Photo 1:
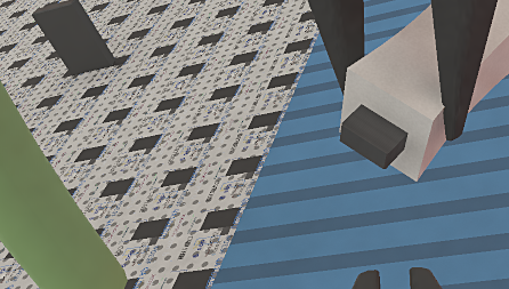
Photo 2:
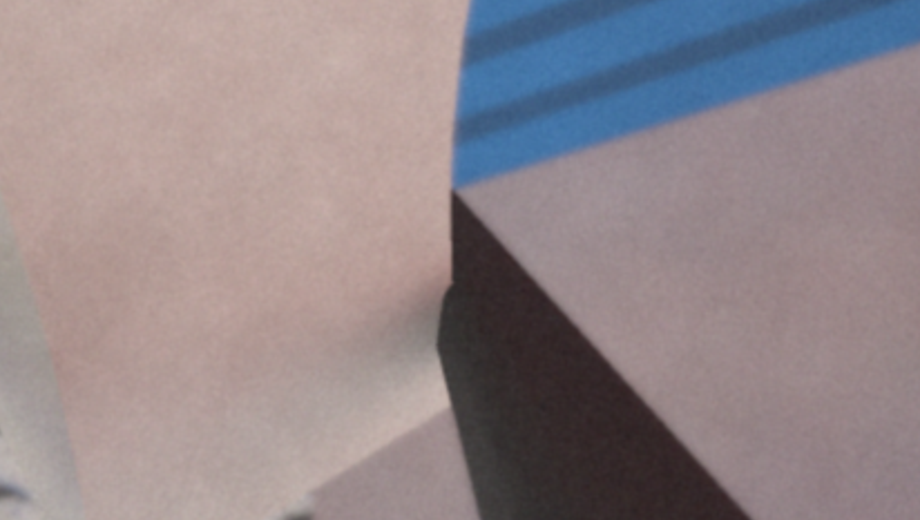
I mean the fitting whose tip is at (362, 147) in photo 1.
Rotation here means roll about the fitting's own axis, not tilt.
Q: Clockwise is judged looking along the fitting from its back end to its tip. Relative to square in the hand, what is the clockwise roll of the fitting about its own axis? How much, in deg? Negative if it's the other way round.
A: -27
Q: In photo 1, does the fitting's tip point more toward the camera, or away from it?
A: Toward
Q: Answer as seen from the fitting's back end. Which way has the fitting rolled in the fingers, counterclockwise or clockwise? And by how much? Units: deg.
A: Counterclockwise, 27°
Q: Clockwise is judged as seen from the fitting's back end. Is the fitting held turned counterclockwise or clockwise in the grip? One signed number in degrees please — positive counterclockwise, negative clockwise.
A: +27
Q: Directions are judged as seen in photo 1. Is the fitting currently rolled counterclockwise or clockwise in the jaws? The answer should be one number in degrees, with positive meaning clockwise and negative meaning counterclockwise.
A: +27
